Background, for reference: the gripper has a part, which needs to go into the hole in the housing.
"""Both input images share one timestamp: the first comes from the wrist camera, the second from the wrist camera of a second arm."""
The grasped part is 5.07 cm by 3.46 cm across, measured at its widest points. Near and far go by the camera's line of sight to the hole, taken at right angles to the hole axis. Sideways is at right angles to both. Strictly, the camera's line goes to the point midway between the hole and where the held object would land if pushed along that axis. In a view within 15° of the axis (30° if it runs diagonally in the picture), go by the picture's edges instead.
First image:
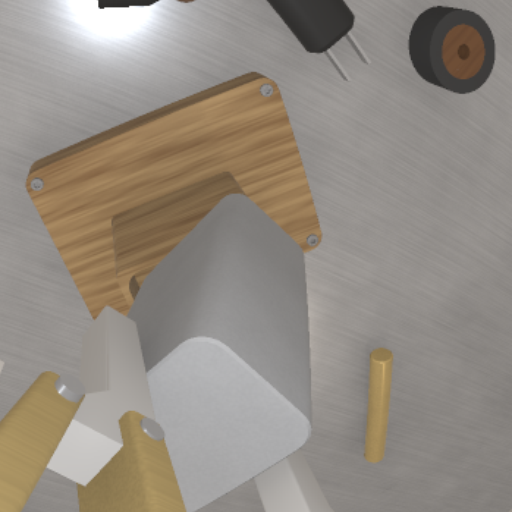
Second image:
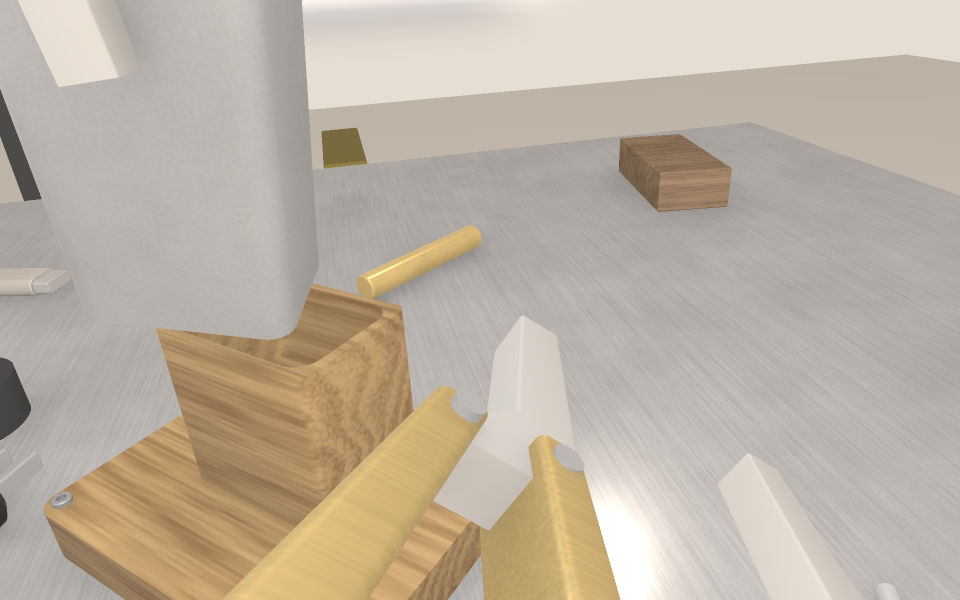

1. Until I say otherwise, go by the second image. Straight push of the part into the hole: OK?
No. Swing the part's rear end 3 deg left and 17 deg away from the camera, pivoting on its tip. Roll it 29 deg clockwise, as seen from its rear end. Move the part 1.54 cm right and 0.19 cm away from the camera. Then slide it straight in.

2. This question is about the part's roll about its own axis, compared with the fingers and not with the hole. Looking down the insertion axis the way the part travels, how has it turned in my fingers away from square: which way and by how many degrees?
Clockwise, 2 degrees

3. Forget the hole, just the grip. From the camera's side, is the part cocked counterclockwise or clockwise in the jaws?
clockwise

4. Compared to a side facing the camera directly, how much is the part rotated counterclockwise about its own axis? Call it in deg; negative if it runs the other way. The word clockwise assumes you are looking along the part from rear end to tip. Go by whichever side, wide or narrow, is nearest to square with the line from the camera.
-26

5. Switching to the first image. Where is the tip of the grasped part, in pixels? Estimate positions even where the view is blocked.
(221, 271)

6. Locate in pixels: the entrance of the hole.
(206, 291)

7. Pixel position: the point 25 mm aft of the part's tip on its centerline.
(213, 308)

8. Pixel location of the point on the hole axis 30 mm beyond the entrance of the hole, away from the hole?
(221, 337)

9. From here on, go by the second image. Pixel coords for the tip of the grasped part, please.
(209, 285)

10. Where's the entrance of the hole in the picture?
(279, 317)

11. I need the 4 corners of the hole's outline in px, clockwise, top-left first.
(165, 325), (263, 275), (393, 309), (300, 372)

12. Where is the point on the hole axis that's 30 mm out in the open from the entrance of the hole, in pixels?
(258, 214)

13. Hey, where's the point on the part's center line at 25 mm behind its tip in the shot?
(192, 204)

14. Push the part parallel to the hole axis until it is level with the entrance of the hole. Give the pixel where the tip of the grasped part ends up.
(221, 333)

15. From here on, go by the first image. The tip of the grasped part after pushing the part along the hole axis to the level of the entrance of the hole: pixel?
(213, 253)

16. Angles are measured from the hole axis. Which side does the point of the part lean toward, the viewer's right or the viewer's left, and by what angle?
The viewer's right, 15°

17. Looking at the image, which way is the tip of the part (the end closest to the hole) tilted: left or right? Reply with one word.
right

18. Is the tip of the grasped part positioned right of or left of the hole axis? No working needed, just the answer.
right
